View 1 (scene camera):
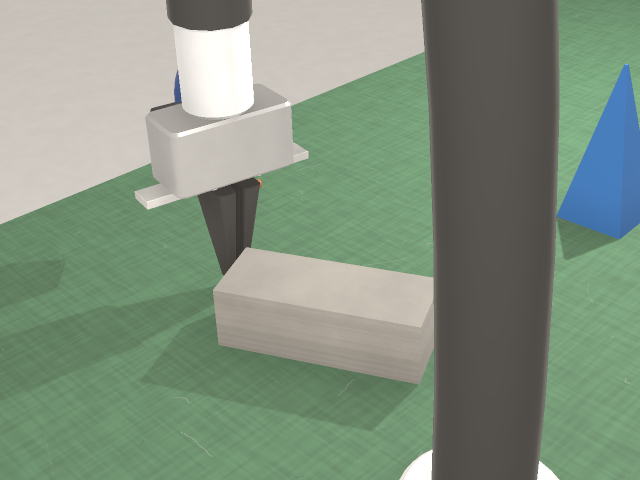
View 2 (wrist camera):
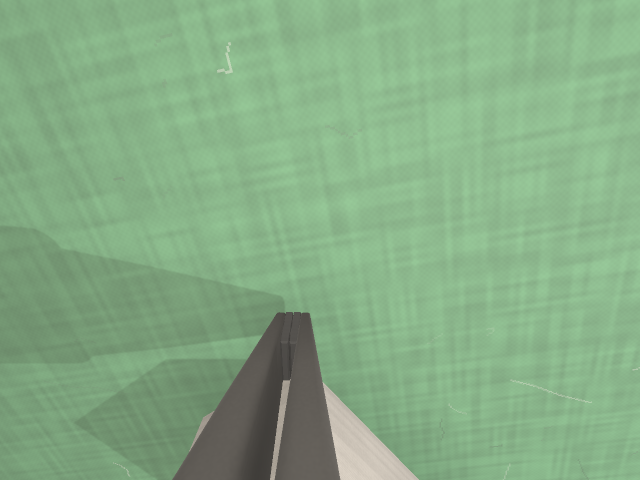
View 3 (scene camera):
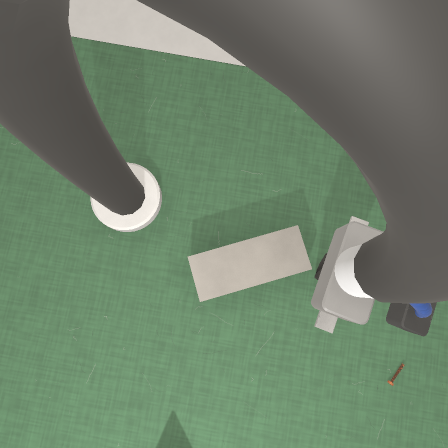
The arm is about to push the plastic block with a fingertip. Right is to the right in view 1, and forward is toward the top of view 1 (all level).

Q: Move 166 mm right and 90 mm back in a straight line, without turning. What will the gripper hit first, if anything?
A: The plastic block
